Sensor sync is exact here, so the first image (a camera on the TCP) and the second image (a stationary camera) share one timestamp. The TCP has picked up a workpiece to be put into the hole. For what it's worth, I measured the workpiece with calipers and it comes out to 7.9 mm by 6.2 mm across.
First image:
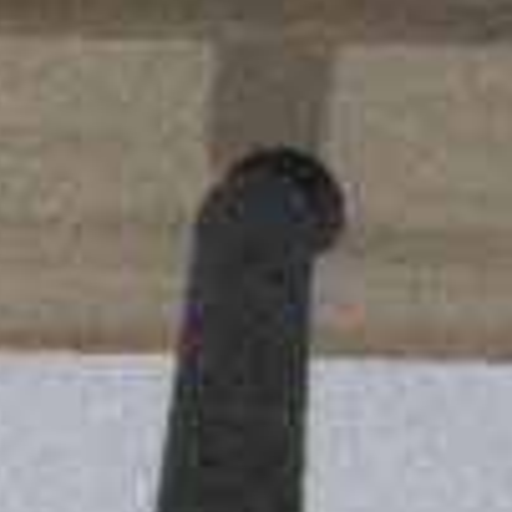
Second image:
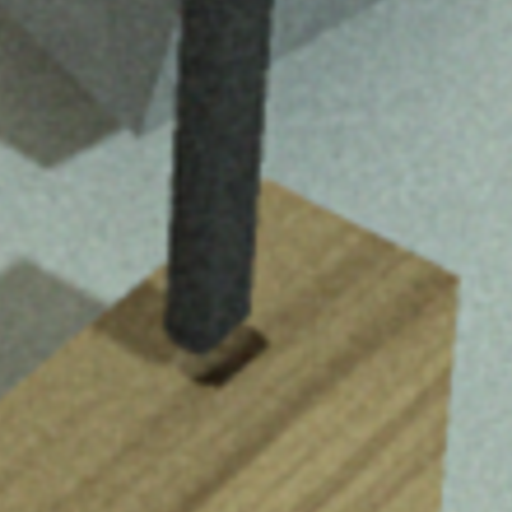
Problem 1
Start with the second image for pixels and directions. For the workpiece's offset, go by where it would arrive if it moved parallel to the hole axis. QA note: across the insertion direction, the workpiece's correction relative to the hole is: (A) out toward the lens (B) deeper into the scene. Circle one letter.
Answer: B
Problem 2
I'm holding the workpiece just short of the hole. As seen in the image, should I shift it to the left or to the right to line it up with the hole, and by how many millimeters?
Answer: To the right, 1.2 mm
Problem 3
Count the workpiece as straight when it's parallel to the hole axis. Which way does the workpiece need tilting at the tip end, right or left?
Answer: Right
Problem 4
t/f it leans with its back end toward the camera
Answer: true
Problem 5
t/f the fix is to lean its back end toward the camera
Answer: false
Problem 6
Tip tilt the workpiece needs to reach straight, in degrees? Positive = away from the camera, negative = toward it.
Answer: -3°
